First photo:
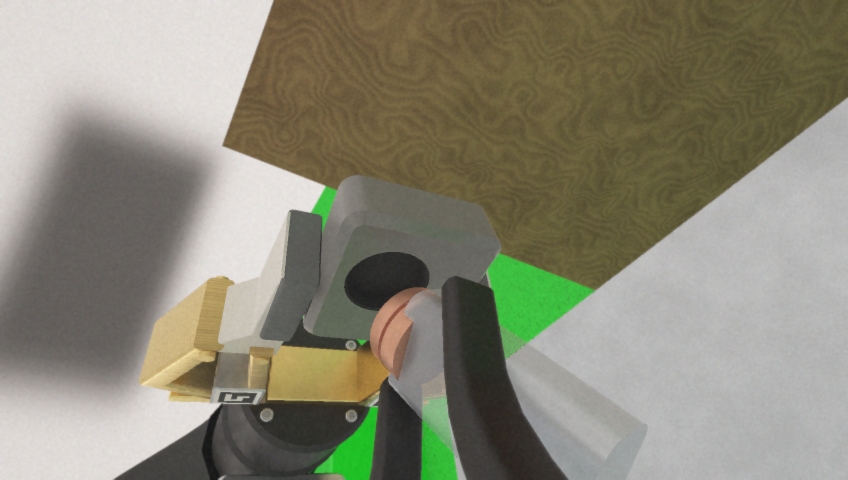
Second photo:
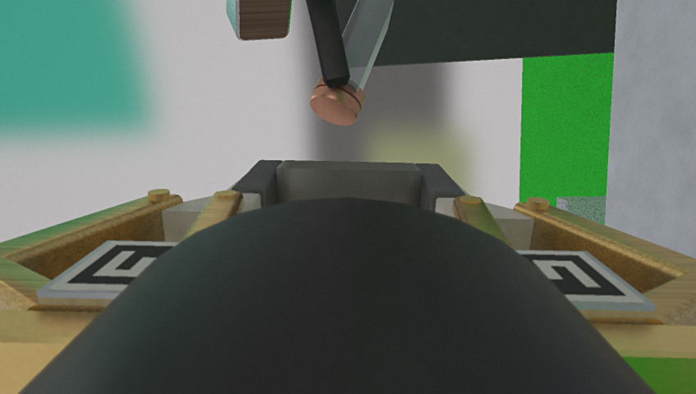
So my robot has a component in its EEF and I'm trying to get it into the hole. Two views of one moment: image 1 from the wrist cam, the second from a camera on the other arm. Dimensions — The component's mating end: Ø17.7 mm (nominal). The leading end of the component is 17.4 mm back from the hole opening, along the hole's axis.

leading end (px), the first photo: (404, 323)
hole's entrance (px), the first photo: (387, 283)
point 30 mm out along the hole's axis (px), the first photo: (408, 395)
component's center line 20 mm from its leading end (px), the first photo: (469, 380)
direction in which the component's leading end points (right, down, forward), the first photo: [-0.61, -0.36, 0.71]
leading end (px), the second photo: (332, 111)
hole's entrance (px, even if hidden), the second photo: (333, 161)
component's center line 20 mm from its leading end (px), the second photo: (351, 65)
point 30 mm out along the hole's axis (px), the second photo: (335, 70)
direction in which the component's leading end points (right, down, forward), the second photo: [-0.34, 0.89, -0.31]
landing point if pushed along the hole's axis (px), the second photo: (331, 162)
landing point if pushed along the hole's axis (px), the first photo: (392, 265)
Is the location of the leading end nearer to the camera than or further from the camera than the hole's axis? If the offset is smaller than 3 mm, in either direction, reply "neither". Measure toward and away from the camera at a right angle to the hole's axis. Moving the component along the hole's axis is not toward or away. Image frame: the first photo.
nearer
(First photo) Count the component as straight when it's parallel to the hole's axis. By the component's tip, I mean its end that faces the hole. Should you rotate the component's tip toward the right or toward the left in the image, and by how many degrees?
Toward the right, 27°
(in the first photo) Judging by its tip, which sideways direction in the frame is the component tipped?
Left
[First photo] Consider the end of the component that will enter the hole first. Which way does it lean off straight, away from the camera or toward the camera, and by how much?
Away from the camera, 12°
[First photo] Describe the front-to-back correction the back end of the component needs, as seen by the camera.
Leaning away from the camera
